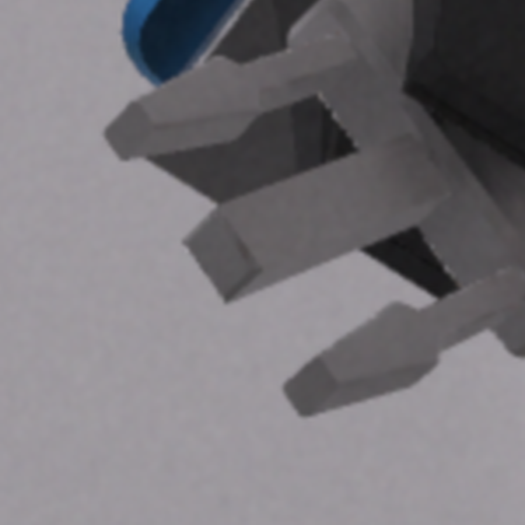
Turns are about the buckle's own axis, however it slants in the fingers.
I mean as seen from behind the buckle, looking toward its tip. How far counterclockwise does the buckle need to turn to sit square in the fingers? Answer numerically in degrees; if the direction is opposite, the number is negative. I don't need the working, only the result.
-7
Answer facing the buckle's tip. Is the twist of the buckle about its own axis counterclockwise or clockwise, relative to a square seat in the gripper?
clockwise
